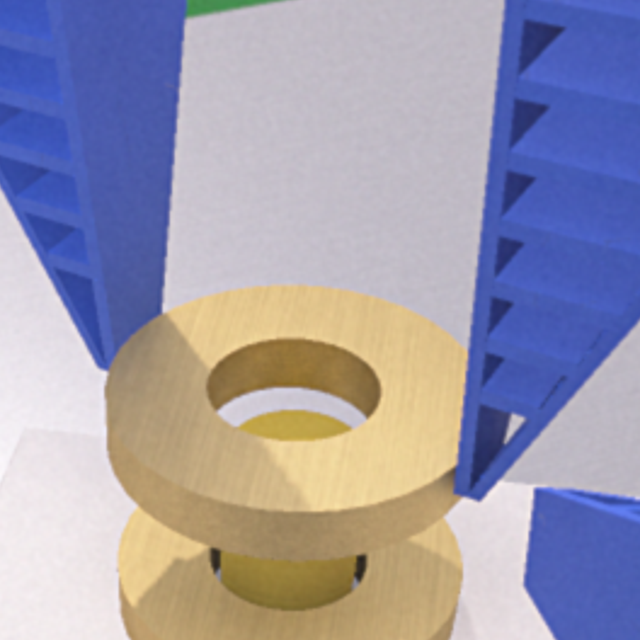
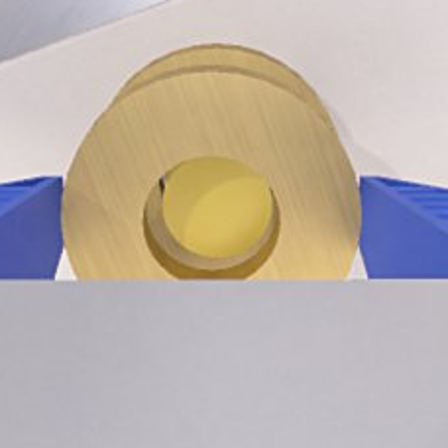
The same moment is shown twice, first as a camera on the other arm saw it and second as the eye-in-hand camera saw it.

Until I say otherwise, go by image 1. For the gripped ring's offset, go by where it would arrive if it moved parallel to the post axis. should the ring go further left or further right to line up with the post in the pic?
further right
